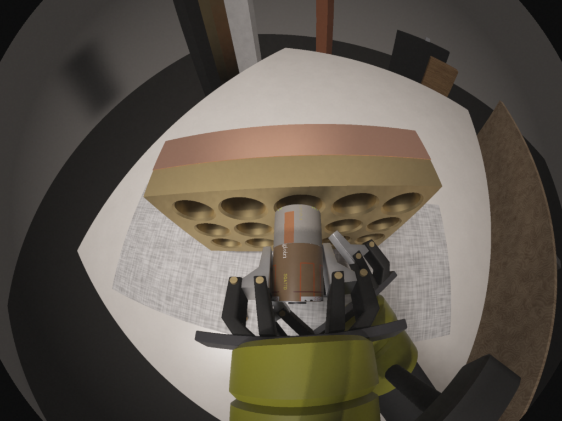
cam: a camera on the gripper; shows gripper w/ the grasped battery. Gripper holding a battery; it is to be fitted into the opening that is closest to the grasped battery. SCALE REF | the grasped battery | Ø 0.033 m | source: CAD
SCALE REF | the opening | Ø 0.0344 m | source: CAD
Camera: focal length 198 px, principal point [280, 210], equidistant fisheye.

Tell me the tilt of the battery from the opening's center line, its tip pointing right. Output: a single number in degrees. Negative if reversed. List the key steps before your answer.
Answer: Tip at [297, 214]
50 mm back along its center line: [297, 285]
If it were straight, that would be at [299, 285]
The difference has a component of 2.4 px left
At about 1.56 px/mm, that's 2.4 / 1.56 = 1.5 mm
Its rear end leans asin(1.5 / 50) = 2° that way, so its tip points right
Final answer: 2

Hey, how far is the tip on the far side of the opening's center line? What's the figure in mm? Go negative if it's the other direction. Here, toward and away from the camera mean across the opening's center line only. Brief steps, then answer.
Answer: Tip at [297, 214], opening at [299, 208]
Gap along the axis ≈ 5.8 mm
Pushed straight in, it lands at [297, 207]
Its miss has a component of 0.3 px closer to the camera
Scale that way ≈ 0.63 px/mm
Offset = 0.3 / 0.63 = 0.5 mm
Final answer: -0.5
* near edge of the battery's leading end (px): [297, 203]
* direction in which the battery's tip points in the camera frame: [0.03, -0.89, 0.45]
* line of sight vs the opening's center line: 62 deg
